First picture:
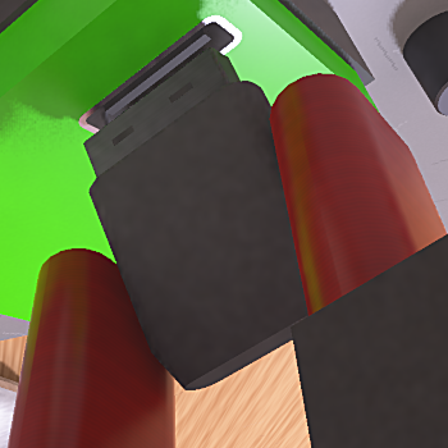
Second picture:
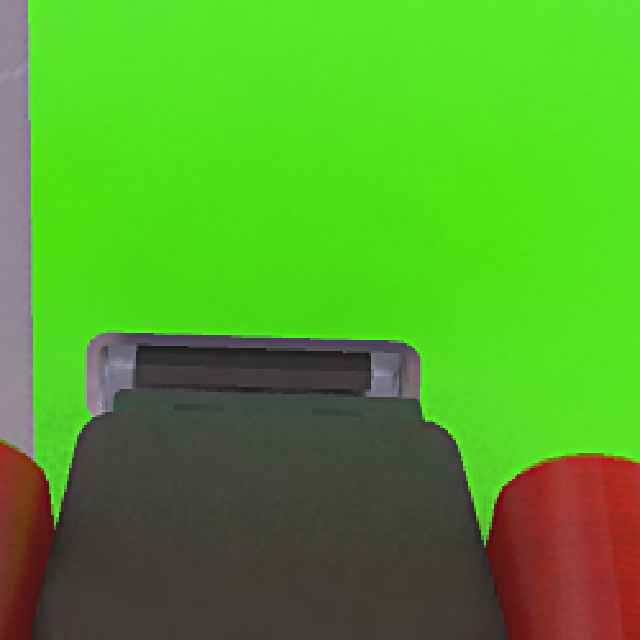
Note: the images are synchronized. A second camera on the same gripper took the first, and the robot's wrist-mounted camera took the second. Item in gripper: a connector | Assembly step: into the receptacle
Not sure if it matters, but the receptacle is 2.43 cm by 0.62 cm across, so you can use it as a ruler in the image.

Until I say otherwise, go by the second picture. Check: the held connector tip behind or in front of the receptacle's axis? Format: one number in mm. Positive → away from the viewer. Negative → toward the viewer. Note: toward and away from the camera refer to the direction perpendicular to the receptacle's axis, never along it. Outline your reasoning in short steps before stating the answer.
The second picture: tip at [266, 425], receptacle at [252, 382]
The first picture: tip at [154, 100], receptacle at [158, 80]
Let g be the gap along the axis, d the offset away from the second picture's camera, and s the offset to the right in the second picture
s ≈ 1.2 mm
In the second picture it looks 3.1 mm out along the axis: 0.53 g + 0.85 d - 0.01 s = 3.1
In the first picture it looks 2.4 mm out along the axis: 0.78 g - 0.57 d + 0.27 s = 2.4
Solving: g = 3.7 mm, d = 1.4 mm
Final answer: 1.4

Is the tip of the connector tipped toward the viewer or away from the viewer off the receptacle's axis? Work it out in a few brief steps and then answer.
Tip at [266, 425]
20 mm back along its center line: [268, 558]
If it were straight, that would be at [264, 599]
The difference has a component of 39.2 px toward the viewer
At about 13.07 px/mm, that's 39.2 / 13.07 = 3.0 mm
Its tail end leans asin(3.0 / 20) = 9° that way, so its tip points away from the viewer
Final answer: Away

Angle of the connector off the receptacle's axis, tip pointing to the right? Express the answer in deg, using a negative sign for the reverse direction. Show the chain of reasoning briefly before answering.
Tip at [266, 425]
20 mm back along its center line: [268, 558]
If it were straight, that would be at [264, 599]
The difference has a component of 3.1 px to the right
At about 15.26 px/mm, that's 3.1 / 15.26 = 0.2 mm
Its tail end leans asin(0.2 / 20) = 1° that way, so its tip points to the left
Final answer: -1
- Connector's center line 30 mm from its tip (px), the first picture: [241, 293]
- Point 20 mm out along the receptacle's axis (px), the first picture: [202, 192]
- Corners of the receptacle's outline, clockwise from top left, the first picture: [82, 120], [213, 18], [237, 38], [110, 135]
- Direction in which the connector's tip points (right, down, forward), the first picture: [-0.37, -0.82, 0.45]
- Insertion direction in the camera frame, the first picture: [-0.29, -0.77, 0.57]
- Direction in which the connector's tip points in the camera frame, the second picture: [0.02, -0.12, 0.99]
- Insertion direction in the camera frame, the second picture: [0.03, -0.26, 0.96]
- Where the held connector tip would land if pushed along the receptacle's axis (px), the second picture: [267, 398]
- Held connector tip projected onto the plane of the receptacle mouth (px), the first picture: [146, 81]

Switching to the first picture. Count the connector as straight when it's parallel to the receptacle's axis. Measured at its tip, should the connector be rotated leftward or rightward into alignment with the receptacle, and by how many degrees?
Rightward, 3°

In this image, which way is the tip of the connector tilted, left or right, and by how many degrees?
Left, 3 degrees
